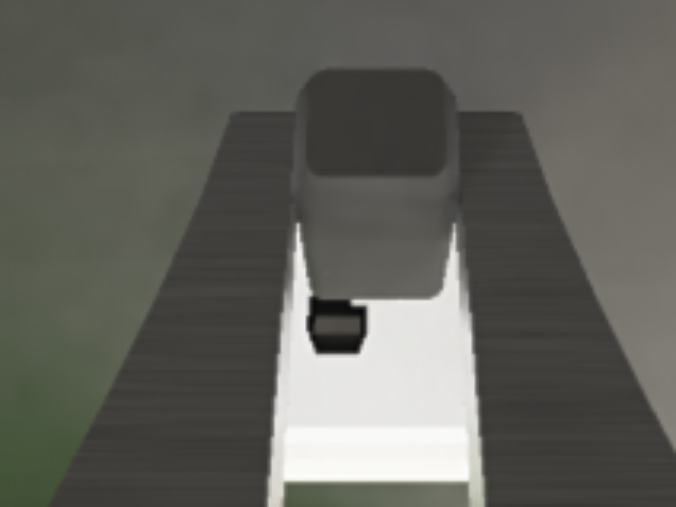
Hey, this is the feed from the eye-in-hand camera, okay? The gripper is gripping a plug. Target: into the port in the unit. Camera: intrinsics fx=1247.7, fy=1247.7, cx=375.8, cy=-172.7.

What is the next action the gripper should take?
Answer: Move the plug 5.0 mm to the left. Then push it straight in.
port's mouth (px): x=337, y=324
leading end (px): x=376, y=273
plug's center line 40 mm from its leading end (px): x=376, y=158
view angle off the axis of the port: 11°
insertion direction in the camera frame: [-0.01, 0.53, 0.85]
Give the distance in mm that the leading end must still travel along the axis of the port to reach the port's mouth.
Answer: Hard to tell from nearly end-on: roughly 26 to 45 mm. A look from the side would settle it.
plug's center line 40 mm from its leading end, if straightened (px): x=381, y=171
